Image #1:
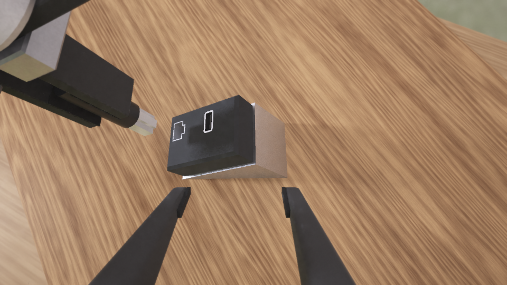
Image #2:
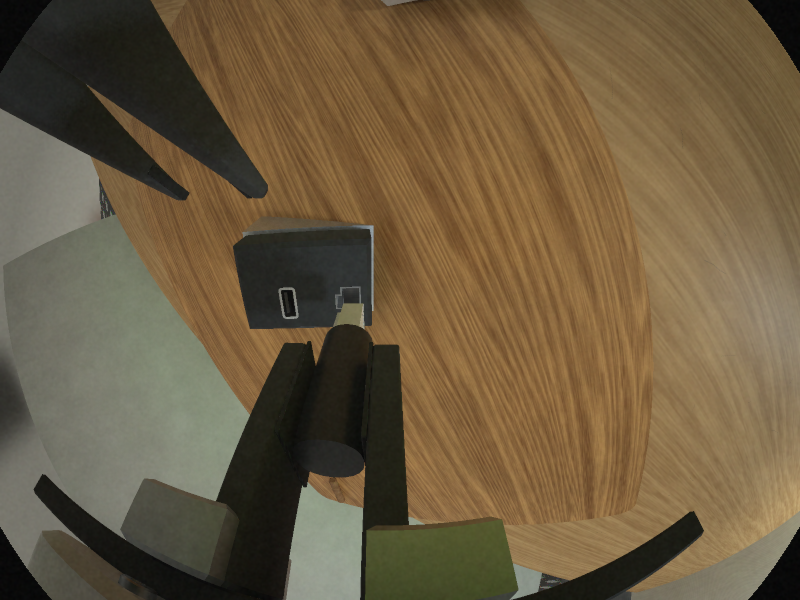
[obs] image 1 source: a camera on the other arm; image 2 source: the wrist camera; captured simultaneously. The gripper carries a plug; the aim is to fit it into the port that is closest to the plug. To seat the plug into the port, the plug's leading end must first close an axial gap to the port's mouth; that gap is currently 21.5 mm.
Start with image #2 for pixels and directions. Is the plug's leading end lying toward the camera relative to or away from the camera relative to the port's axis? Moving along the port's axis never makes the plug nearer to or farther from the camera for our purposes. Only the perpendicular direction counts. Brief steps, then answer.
Image #2: leading end at [354, 318], port at [350, 301]
Image #1: leading end at [149, 126], port at [177, 131]
Let g be the gap along the axis, d the offset away from image #2's camera, and s the offset to the right in image #2
s ≈ 1.3 mm
In image #2 it looks 5.7 mm out along the axis: 0.46 g + 0.89 d - 0.01 s = 5.7
In image #1 it looks 16.1 mm out along the axis: 0.78 g + 0.3 d + 0.55 s = 16.1
Solving: g = 21.5 mm, d = -4.7 mm
Answer: Toward

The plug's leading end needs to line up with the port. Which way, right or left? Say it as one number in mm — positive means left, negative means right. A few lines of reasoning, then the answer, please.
Leading end at [354, 318], port at [350, 301]
Gap along the axis ≈ 21.5 mm
Pushed straight in, it lands at [354, 291]
Its miss has a component of 3.3 px right
Scale that way ≈ 2.45 px/mm
Offset = 3.3 / 2.45 = 1.3 mm
Answer: 1.3

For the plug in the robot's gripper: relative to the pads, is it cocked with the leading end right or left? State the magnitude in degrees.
0°

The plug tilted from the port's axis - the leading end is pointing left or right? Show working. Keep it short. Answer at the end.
Leading end at [354, 318]
50 mm back along its center line: [331, 444]
If it were straight, that would be at [359, 445]
The difference has a component of 28.0 px left
At about 4.98 px/mm, that's 28.0 / 4.98 = 5.6 mm
Its tail end leans asin(5.6 / 50) = 6° that way, so its leading end points right
Answer: Right

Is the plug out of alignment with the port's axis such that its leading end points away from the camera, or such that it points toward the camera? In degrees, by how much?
0°
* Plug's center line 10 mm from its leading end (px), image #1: [137, 119]
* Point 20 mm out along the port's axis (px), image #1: [154, 119]
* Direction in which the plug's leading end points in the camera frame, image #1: [0.42, 0.33, 0.84]
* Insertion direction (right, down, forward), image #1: [0.52, 0.32, 0.79]
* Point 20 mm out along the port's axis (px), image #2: [350, 327]
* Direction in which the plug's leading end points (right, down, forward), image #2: [-0.03, -0.45, 0.89]
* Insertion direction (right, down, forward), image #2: [-0.14, -0.46, 0.88]
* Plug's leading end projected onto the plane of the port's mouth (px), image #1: [175, 137]
